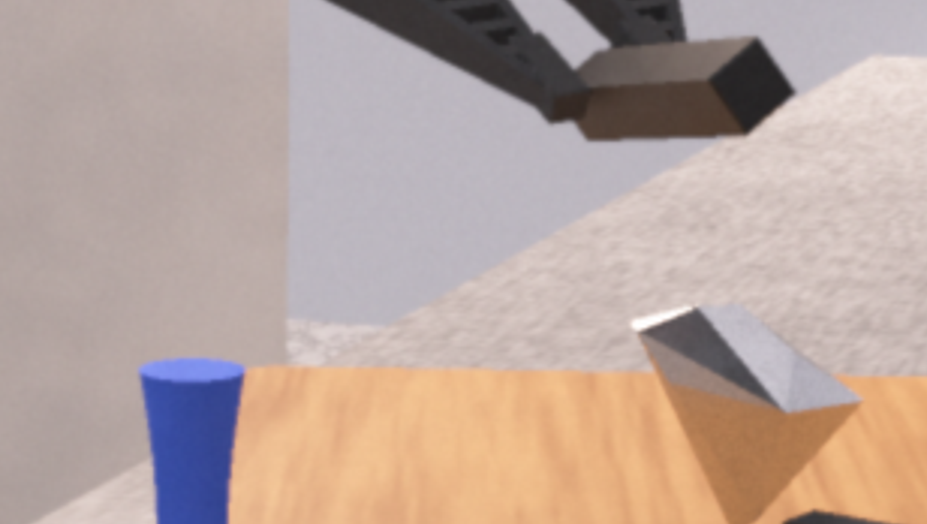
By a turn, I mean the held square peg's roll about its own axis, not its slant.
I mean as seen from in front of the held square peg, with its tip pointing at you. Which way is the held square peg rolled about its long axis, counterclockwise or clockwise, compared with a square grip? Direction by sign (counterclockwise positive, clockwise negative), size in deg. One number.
+29
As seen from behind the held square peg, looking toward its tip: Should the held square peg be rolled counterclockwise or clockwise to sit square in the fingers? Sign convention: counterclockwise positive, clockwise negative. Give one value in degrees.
+29
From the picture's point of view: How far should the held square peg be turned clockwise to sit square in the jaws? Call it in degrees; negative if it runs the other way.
+29
